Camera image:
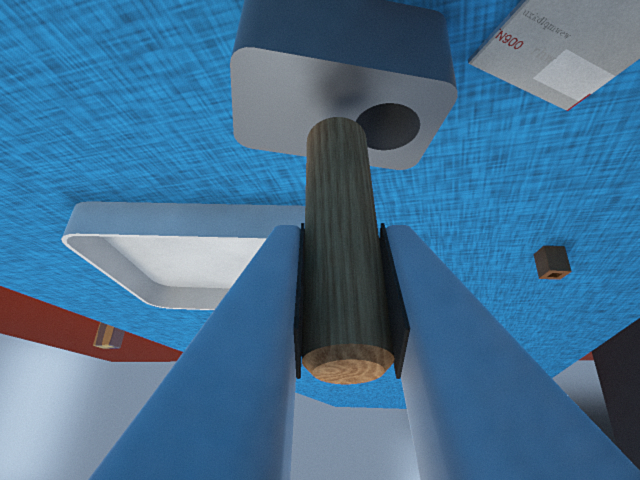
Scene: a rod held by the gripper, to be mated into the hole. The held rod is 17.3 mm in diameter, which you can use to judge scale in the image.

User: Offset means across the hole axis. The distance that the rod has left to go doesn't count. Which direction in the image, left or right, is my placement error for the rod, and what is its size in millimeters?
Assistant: Left, 15.3 mm
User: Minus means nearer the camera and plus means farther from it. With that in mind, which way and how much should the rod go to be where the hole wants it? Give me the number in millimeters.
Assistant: +7.1 mm
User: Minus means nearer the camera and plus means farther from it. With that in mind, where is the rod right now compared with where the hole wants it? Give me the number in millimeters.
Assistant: -7.1 mm
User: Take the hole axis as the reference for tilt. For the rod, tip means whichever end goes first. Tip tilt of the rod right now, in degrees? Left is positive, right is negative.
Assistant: +4°
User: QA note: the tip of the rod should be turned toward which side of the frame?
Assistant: Right
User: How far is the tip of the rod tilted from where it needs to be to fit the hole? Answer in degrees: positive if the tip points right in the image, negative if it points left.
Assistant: -4°
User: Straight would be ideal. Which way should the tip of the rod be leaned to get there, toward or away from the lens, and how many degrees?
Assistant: Toward the lens, 10°
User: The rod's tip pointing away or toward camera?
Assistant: away
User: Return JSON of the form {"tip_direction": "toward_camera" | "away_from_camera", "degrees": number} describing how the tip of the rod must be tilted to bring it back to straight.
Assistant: {"tip_direction": "toward_camera", "degrees": 10}
